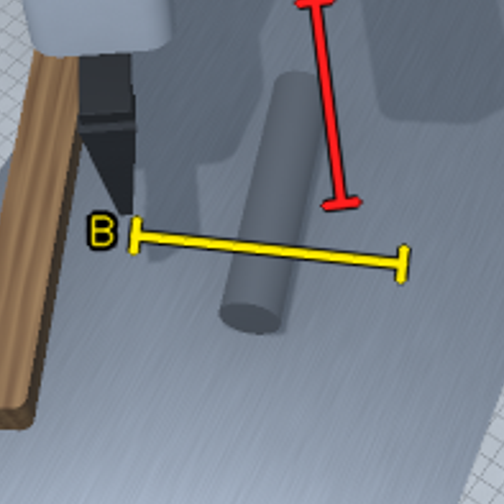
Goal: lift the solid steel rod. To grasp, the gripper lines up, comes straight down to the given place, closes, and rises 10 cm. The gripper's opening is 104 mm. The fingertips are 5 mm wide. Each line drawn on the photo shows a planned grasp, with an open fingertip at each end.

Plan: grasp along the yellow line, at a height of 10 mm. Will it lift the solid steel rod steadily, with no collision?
Yes.
